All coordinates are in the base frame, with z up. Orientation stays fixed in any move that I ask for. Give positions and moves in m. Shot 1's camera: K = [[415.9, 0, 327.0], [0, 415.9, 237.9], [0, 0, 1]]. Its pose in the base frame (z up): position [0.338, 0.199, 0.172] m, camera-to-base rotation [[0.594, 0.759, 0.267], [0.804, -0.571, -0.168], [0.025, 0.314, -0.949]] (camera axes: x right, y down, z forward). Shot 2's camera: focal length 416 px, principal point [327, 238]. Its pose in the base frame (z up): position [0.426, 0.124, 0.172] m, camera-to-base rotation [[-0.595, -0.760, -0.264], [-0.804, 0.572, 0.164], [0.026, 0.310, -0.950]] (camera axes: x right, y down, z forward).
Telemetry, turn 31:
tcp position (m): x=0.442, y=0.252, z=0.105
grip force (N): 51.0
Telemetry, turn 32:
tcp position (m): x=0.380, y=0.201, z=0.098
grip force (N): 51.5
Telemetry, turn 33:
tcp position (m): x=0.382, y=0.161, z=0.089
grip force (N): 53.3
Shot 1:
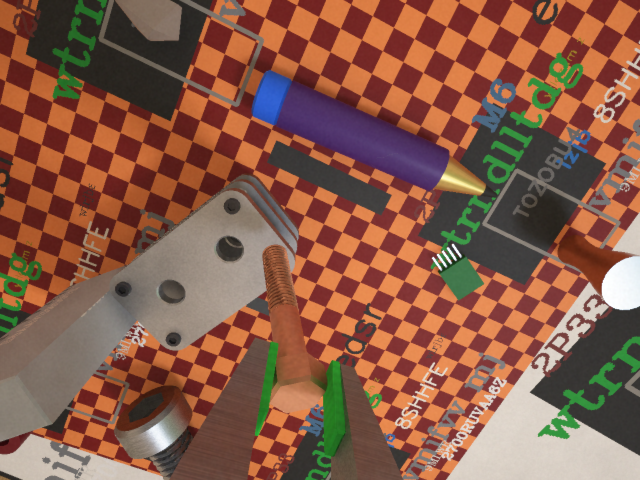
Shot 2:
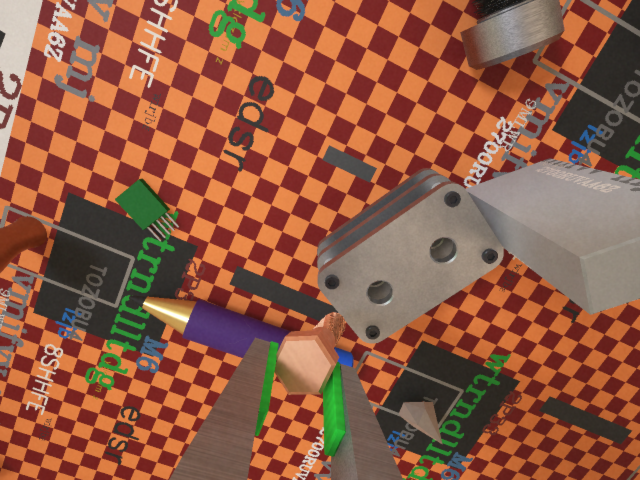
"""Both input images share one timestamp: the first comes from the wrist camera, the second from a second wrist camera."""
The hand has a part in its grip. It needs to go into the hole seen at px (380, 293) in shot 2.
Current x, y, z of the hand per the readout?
x=0.382, y=0.161, z=0.089
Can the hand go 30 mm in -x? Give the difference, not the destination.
x=-0.030, y=0.000, z=0.000
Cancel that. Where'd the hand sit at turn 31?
x=0.442, y=0.252, z=0.105
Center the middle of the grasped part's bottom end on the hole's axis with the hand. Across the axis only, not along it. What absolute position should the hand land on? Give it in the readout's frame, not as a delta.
x=0.375, y=0.145, z=0.089
